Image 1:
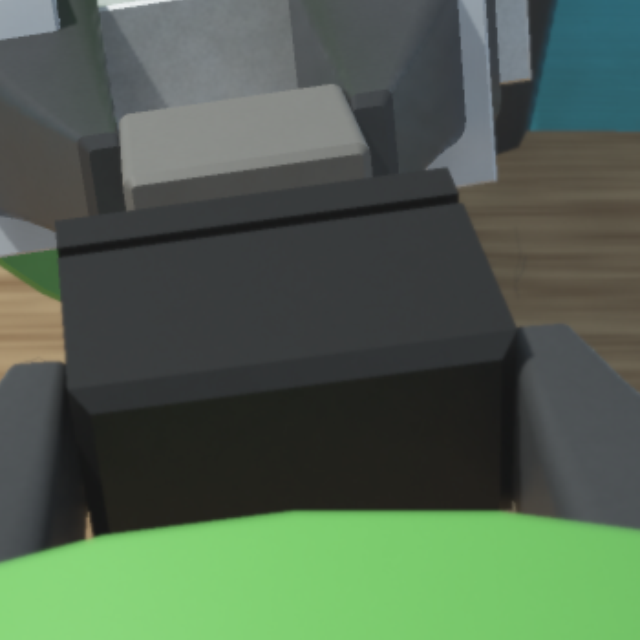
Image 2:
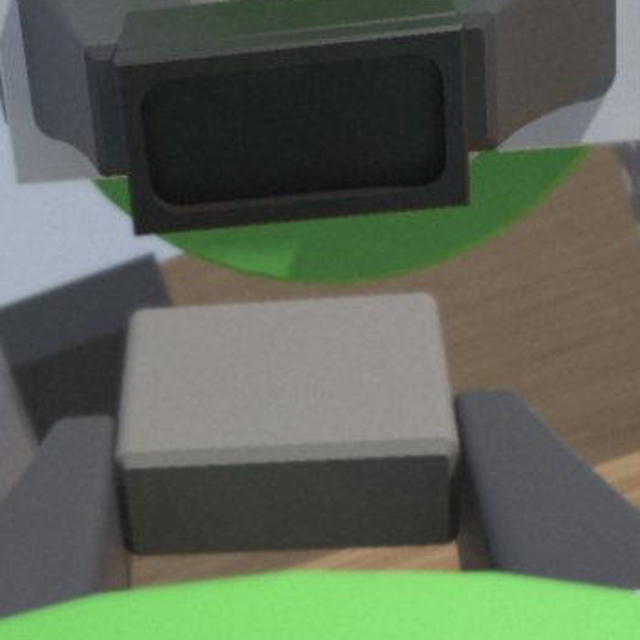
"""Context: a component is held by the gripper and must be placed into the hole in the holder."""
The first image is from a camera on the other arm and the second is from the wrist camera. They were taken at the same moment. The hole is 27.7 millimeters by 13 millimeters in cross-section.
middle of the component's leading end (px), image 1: [251, 208]
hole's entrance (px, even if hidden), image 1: [257, 278]
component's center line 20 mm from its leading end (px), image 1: [234, 142]
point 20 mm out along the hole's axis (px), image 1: [228, 156]
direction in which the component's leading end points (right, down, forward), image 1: [0.01, 0.43, -0.90]
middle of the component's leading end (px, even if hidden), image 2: [283, 346]
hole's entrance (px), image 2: [293, 135]
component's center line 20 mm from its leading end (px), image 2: [286, 498]
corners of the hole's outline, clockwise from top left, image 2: [137, 82], [442, 50], [447, 188], [152, 215]
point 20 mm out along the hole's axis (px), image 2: [299, 200]
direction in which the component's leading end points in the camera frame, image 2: [0.10, -0.58, 0.81]
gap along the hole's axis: 26.5 mm
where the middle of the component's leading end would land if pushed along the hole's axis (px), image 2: [277, 241]
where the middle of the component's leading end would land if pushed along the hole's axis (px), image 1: [290, 370]
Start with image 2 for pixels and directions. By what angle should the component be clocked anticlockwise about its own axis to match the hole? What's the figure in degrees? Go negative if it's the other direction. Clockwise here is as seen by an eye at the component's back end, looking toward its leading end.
1
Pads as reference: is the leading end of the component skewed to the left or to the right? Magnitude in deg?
right, 2°
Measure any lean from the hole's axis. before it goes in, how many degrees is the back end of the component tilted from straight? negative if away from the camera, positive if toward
-11°
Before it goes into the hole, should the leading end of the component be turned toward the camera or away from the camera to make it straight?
away
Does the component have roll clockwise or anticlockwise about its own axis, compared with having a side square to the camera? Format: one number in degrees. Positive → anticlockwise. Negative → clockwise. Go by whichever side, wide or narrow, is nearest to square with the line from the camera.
2
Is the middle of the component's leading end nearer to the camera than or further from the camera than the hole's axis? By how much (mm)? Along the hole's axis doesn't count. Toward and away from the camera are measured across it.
further, 10.2 mm
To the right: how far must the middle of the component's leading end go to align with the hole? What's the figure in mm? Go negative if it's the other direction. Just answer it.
2.2
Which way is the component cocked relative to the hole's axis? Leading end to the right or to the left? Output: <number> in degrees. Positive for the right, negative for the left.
1
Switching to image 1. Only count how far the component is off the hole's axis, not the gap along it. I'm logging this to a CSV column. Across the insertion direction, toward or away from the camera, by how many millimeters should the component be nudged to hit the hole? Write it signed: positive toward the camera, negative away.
10.4
